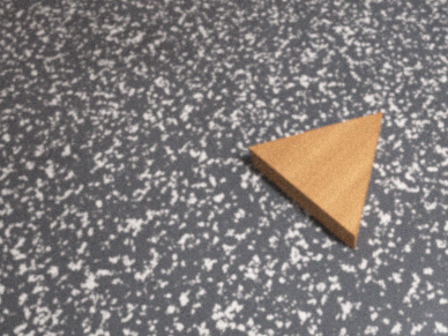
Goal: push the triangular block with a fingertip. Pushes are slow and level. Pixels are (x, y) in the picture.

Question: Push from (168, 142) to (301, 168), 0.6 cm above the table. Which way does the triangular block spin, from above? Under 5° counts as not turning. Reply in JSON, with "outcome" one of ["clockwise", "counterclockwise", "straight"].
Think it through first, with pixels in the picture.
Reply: In the picture, it goes mostly right.
The center of mass is at (328, 170).
The push's line passes through the center of mass.
Pushing right, through the center of mass, slides it with almost no turn.
Answer: {"outcome": "straight"}
